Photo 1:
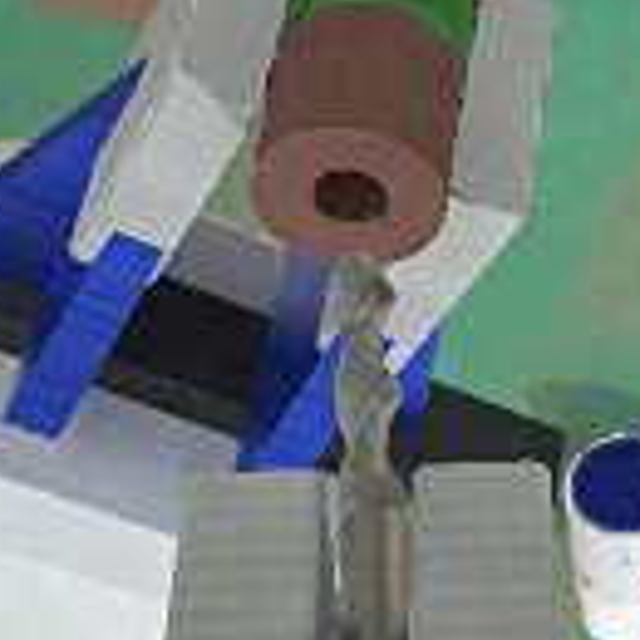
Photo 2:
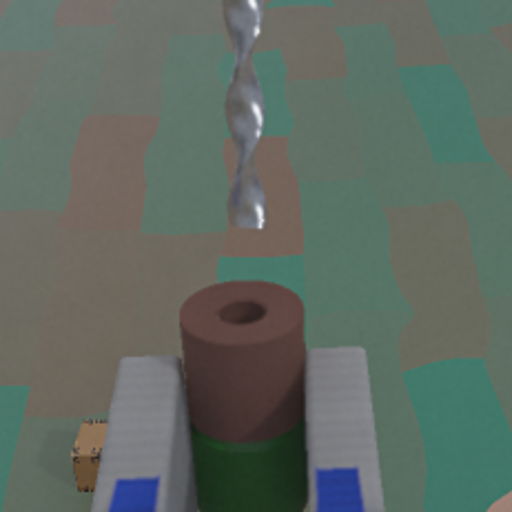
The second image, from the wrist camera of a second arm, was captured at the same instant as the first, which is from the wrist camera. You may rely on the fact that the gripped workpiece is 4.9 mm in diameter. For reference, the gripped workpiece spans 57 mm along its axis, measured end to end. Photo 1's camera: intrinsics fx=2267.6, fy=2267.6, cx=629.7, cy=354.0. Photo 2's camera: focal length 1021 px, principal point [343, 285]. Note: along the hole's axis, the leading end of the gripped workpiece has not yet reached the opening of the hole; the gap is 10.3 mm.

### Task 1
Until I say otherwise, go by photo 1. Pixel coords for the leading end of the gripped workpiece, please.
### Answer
[364, 269]

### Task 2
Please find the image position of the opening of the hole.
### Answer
[348, 199]

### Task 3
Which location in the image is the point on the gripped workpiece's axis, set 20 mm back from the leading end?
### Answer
[370, 426]

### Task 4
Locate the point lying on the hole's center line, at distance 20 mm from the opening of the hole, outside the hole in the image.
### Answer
[317, 386]

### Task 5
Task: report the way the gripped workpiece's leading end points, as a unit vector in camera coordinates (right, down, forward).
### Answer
[-0.11, -0.58, 0.80]

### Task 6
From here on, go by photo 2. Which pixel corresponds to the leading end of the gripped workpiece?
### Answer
[247, 225]

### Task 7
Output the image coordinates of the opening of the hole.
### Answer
[241, 310]

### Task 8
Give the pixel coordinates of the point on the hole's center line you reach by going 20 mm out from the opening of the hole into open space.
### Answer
[233, 167]

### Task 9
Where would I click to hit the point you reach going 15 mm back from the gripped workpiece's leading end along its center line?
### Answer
[244, 106]

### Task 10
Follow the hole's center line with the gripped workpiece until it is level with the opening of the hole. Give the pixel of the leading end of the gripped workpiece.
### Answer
[250, 295]

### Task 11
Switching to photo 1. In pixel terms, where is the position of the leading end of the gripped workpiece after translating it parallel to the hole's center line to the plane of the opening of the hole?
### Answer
[379, 175]

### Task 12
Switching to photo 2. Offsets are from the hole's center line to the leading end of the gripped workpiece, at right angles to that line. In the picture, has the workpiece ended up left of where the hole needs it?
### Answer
No

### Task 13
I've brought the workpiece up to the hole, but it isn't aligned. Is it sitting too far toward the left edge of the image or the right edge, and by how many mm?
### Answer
The right edge, 1.3 mm

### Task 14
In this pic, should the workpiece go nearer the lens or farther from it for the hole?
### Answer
Nearer

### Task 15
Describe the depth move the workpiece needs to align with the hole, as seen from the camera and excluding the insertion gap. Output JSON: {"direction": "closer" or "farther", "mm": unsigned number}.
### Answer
{"direction": "closer", "mm": 3.7}

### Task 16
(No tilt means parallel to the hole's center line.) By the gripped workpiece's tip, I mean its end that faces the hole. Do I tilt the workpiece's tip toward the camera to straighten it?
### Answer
No.

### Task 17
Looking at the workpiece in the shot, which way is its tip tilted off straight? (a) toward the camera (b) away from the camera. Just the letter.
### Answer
a

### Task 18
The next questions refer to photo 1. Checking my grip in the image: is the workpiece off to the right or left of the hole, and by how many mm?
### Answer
Right, 2.1 mm

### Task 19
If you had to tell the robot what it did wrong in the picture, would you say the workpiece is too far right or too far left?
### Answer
I'd say it's too far right.

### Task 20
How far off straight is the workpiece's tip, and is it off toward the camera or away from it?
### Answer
14°, away from the camera
